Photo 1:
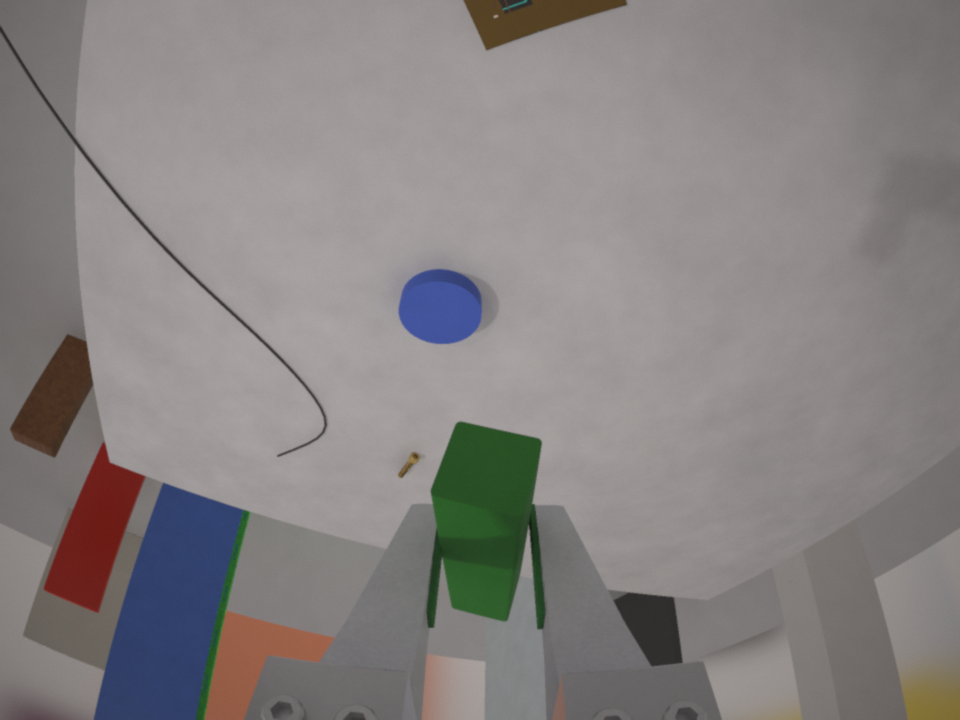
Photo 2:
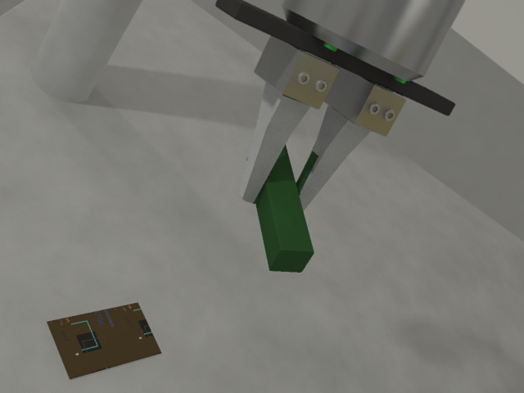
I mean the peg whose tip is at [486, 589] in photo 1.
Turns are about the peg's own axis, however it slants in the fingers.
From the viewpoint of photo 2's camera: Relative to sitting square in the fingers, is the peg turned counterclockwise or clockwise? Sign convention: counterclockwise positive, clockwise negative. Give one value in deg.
14

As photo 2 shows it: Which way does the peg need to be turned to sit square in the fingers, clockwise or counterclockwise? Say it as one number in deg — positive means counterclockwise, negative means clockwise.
-14

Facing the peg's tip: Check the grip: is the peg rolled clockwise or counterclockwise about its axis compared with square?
counterclockwise

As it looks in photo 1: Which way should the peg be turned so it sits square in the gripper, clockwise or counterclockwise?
counterclockwise

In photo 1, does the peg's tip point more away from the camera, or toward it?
away
